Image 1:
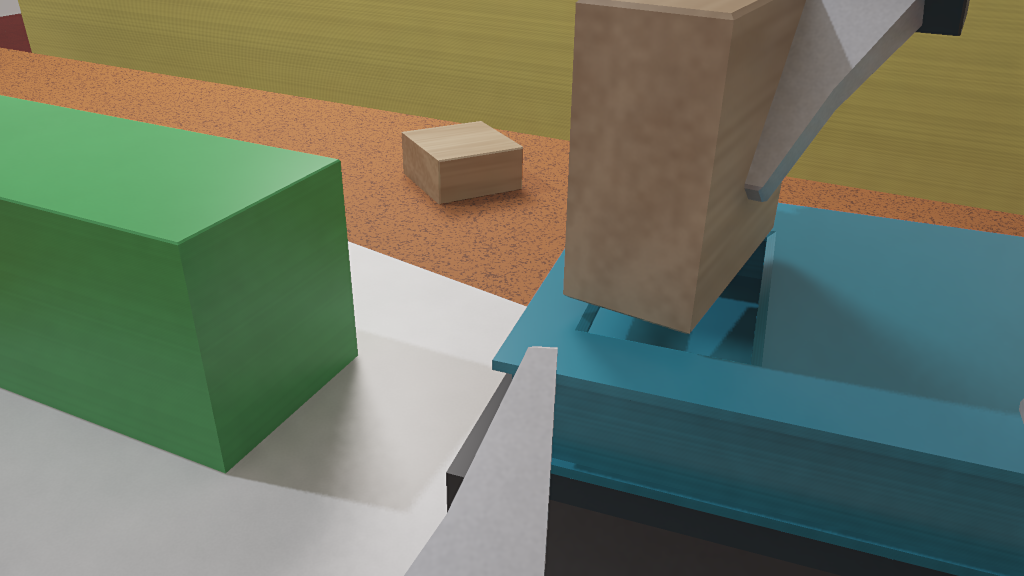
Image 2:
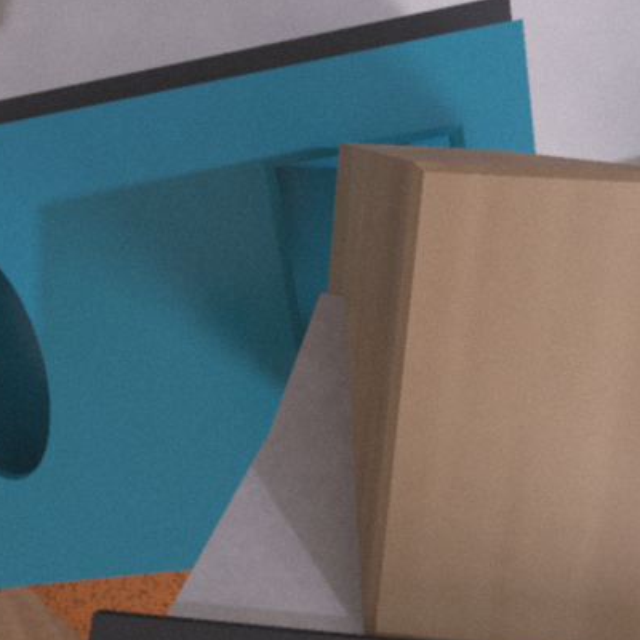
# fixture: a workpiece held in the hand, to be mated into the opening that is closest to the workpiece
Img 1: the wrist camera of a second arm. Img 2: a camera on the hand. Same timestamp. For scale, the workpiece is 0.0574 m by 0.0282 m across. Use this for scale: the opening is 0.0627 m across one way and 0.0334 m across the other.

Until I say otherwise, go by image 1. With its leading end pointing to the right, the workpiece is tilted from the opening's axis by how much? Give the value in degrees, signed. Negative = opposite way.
0.7
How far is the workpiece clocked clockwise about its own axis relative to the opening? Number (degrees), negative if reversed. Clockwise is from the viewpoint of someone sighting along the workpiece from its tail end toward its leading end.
13.2
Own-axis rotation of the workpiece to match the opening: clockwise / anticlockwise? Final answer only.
Anticlockwise
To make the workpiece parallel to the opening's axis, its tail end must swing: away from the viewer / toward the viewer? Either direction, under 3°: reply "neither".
neither
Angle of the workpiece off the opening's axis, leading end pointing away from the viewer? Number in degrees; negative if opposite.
0.8
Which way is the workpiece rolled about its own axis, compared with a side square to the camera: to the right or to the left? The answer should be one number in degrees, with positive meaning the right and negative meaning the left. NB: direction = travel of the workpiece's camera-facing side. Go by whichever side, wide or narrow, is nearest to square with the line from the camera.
-18.6
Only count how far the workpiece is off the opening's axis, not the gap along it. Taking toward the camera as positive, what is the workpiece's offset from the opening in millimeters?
3 mm
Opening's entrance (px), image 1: (687, 274)
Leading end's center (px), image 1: (676, 261)
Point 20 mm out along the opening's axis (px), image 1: (699, 195)
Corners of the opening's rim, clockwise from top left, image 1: (642, 214), (768, 233), (751, 359), (586, 327)
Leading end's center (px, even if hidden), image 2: (401, 298)
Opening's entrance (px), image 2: (384, 307)
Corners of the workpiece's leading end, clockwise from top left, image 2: (343, 147), (491, 154), (456, 438), (320, 427)
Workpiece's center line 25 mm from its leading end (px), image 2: (436, 342)
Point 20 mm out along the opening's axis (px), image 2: (405, 343)
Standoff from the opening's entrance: 4 mm
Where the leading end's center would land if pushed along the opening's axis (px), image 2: (397, 291)
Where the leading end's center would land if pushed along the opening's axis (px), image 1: (674, 278)
